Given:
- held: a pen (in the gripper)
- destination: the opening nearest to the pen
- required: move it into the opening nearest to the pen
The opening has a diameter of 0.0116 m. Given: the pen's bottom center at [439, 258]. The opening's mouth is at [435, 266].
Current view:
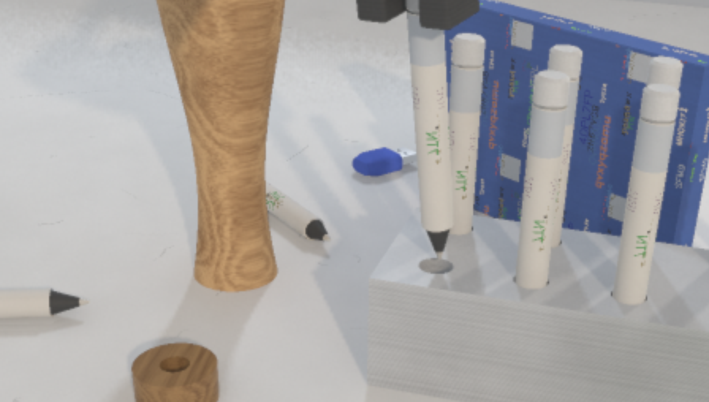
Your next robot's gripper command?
Tilt the pen's rear end 6° to the right and 3° away from the viewer, pivoting on its bottom. Move the pen 1 mm to the left and 1 mm toward the viewer. Then slide it straight in.

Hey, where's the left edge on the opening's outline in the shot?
[418, 265]

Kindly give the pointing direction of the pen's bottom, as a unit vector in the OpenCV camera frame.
[0.04, 0.84, 0.53]

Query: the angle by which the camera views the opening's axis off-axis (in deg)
63

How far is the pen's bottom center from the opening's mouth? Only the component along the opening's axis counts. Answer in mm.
2 mm

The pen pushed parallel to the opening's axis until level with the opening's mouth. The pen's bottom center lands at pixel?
[439, 264]

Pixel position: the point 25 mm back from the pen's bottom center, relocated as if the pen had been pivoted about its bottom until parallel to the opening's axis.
[443, 188]
